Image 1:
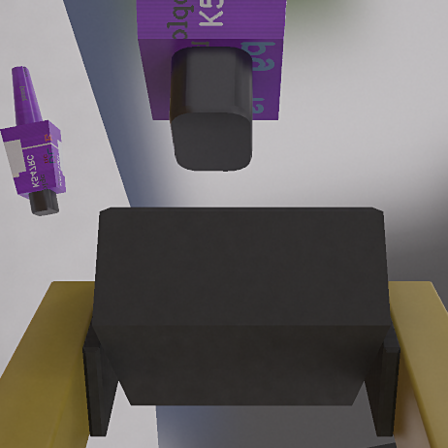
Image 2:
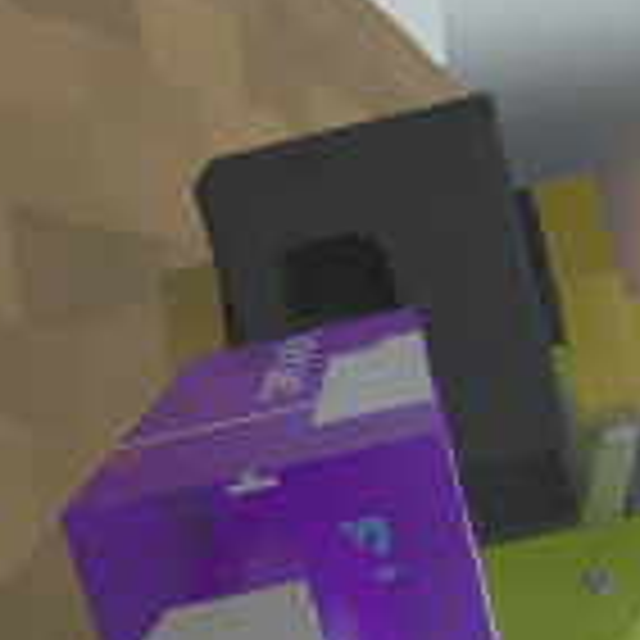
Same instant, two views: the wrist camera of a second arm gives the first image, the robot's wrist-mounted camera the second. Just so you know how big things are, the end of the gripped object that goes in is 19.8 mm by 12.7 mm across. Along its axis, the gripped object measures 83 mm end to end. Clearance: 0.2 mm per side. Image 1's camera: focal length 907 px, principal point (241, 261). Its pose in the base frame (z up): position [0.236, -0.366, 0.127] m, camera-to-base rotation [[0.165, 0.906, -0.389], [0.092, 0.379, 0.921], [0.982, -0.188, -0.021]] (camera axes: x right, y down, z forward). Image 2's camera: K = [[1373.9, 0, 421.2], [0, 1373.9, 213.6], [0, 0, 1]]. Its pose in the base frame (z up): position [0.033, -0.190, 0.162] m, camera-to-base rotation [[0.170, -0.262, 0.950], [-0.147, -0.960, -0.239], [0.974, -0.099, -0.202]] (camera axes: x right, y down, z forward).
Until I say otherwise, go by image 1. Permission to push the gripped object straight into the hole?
No. Move the gripped object 0.002 m away from the viewer. Then guide it straight in.
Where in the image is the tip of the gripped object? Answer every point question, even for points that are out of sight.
(212, 143)
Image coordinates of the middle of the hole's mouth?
(210, 267)
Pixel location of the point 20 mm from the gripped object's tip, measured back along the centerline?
(214, 37)
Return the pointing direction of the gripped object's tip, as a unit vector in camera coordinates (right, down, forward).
[0.00, 0.93, -0.37]
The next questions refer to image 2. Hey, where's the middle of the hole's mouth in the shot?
(345, 318)
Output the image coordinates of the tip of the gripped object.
(340, 399)
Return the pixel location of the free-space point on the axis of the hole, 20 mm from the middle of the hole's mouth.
(334, 379)
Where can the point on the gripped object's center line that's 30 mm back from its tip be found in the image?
(320, 537)
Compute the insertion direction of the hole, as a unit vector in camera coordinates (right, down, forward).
[0.01, -0.24, 0.97]
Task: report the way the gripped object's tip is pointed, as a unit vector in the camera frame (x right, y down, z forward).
[0.00, -0.25, 0.97]
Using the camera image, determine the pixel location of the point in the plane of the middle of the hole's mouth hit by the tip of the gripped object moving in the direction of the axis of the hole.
(351, 336)
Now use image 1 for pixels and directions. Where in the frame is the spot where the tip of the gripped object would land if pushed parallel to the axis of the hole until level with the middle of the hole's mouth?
(210, 262)
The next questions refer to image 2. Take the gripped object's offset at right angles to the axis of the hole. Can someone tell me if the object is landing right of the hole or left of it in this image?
It's landing right of it.
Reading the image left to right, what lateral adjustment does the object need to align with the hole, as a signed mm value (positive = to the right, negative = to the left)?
-1 mm
